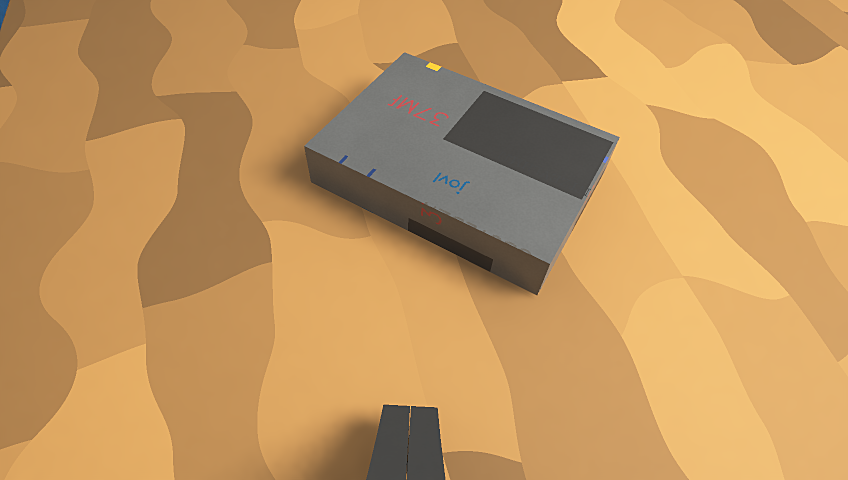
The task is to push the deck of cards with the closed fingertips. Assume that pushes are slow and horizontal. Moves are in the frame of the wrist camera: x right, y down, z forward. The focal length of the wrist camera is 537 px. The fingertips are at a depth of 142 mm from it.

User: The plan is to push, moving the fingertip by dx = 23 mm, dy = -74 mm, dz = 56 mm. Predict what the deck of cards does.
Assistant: It slides, and turns counterclockwise by about 20° (seen from above).

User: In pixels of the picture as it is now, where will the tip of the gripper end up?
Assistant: (475, 172)

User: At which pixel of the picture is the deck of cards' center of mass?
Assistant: (463, 159)

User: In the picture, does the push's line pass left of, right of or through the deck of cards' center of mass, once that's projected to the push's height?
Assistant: Right of it
